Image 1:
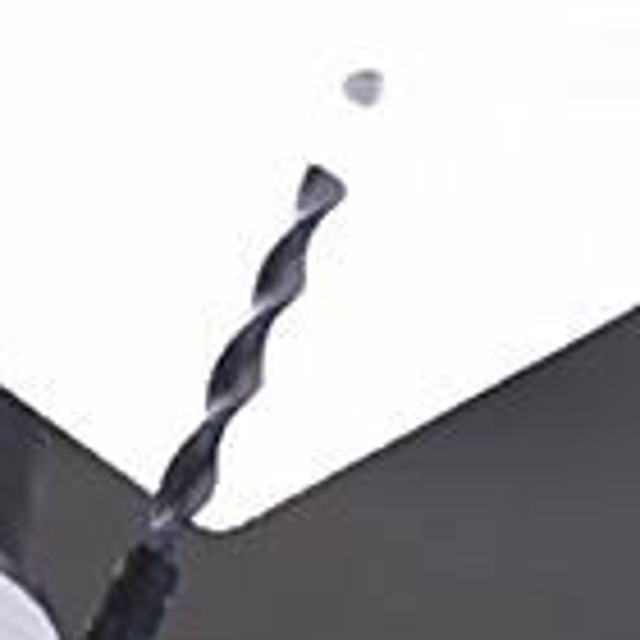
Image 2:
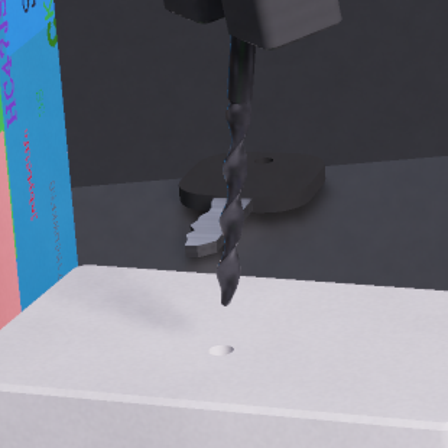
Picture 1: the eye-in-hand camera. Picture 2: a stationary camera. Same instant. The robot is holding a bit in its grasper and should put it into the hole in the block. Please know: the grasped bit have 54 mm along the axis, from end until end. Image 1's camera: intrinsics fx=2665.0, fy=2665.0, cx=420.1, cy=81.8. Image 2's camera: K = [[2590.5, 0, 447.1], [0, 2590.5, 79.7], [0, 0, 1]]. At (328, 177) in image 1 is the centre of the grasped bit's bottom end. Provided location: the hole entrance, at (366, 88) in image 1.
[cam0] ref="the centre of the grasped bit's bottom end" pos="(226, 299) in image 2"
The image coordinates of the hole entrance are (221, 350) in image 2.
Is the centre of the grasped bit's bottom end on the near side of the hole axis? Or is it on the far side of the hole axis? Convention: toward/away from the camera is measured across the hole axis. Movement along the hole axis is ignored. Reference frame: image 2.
Near side
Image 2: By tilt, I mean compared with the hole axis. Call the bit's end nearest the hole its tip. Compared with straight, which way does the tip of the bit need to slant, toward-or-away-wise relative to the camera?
Toward the camera
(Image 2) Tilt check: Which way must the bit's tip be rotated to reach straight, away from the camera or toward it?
The tip must be rotated 14° toward the camera.
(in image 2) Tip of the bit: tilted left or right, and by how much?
Left by 7°
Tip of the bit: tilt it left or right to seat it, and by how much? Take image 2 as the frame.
Right by 7°
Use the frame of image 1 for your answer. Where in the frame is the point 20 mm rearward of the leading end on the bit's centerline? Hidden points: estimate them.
(216, 423)
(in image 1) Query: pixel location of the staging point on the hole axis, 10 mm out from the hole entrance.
(361, 201)
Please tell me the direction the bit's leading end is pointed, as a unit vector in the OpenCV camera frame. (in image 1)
[0.28, -0.64, 0.72]
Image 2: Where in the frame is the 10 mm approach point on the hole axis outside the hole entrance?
(215, 278)
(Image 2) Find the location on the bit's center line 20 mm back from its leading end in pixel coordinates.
(235, 167)
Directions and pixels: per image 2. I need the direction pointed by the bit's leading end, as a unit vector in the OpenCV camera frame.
[-0.10, 0.87, 0.49]
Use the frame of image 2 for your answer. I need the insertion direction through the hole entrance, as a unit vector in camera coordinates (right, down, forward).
[0.04, 0.96, 0.29]
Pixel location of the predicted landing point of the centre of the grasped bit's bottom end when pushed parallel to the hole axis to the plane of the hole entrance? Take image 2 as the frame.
(230, 354)
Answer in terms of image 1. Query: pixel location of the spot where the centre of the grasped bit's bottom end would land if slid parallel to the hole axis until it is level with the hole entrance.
(334, 92)
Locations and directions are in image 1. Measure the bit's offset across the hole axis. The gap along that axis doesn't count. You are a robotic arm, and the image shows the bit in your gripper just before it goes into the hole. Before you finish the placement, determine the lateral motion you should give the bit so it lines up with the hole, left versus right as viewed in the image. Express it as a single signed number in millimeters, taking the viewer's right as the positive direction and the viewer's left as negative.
+2.0 mm
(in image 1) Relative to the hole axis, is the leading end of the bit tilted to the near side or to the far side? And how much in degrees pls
1° to the near side
